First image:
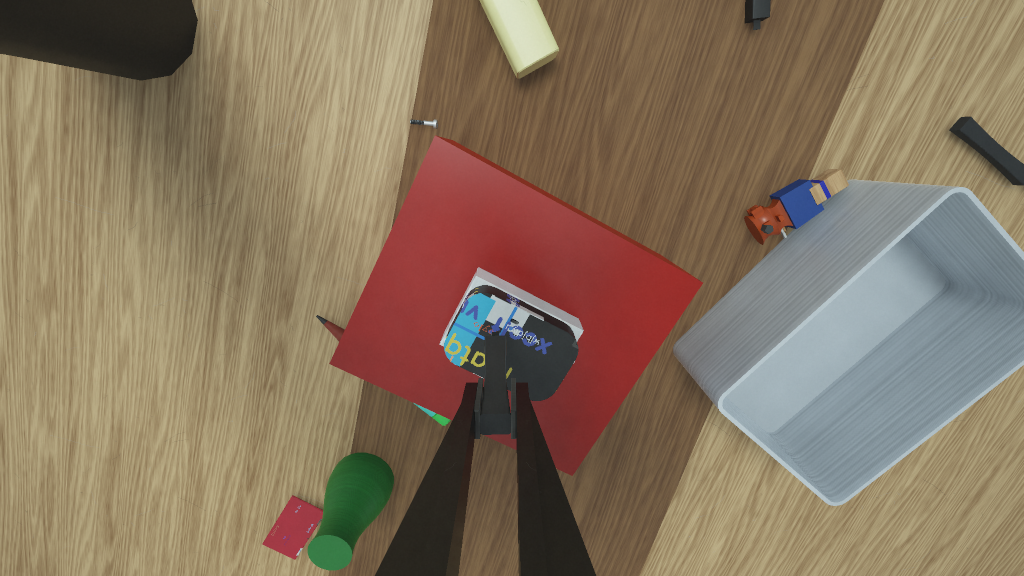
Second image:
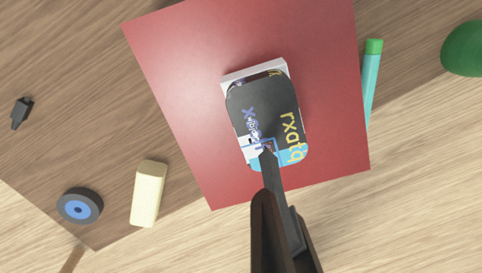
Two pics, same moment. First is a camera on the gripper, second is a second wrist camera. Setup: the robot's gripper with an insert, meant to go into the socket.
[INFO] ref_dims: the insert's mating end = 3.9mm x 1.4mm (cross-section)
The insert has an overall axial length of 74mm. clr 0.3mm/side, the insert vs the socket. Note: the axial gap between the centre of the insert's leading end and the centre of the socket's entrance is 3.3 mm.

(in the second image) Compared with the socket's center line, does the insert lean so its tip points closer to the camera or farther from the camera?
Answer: Farther

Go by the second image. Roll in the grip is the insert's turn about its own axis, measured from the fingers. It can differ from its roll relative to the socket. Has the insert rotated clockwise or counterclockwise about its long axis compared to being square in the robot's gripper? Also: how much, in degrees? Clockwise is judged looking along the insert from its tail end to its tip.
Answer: Can't tell exactly from this view: probably between 11 degrees clockwise and 19 degrees counterclockwise. A closer look or another angle would help.

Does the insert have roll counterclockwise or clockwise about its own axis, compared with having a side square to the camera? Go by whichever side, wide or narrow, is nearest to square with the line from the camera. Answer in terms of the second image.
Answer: Counterclockwise

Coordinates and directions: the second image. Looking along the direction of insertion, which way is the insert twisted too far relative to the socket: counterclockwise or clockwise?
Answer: counterclockwise

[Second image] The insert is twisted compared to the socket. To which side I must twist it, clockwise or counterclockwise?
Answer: Clockwise

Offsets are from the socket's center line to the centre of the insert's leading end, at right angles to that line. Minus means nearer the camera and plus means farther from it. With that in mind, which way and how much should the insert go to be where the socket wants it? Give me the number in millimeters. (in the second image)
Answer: -4.5 mm

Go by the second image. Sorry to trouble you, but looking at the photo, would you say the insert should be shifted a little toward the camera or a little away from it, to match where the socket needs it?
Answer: toward
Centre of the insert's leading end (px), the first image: [495, 333]
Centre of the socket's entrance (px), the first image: [514, 321]
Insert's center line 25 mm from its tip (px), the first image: [495, 356]
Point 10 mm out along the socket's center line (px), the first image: [514, 329]
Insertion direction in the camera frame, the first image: [0.00, -0.28, 0.96]
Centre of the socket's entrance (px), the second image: [250, 141]
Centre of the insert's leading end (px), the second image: [266, 147]
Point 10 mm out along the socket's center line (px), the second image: [251, 149]
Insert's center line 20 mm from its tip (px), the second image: [269, 164]
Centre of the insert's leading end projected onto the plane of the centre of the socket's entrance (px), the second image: [265, 145]
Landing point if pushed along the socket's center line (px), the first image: [495, 330]
